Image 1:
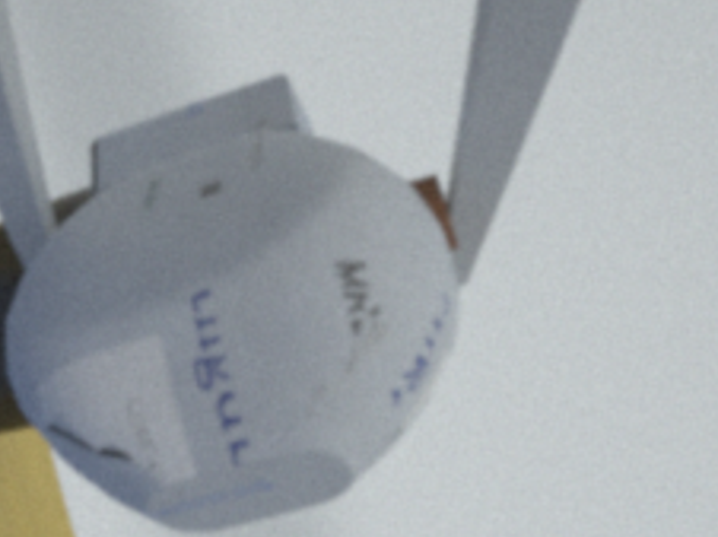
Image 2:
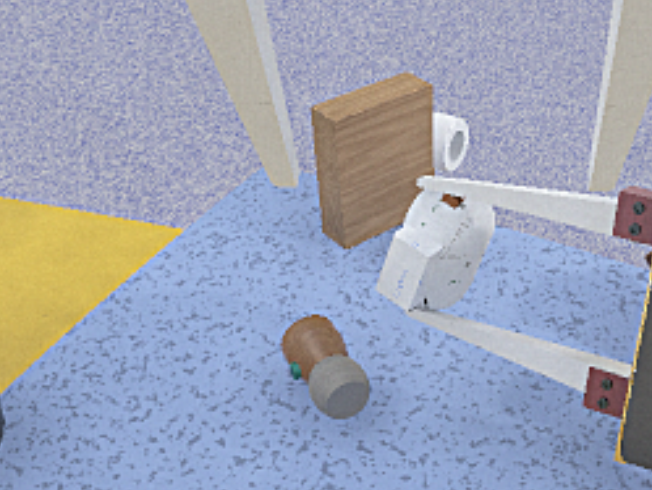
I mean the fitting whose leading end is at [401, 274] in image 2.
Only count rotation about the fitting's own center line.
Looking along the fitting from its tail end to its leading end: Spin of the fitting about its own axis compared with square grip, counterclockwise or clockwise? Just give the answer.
counterclockwise

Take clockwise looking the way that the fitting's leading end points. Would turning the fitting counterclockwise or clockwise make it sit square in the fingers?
clockwise

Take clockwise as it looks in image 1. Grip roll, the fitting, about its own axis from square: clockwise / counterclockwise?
counterclockwise
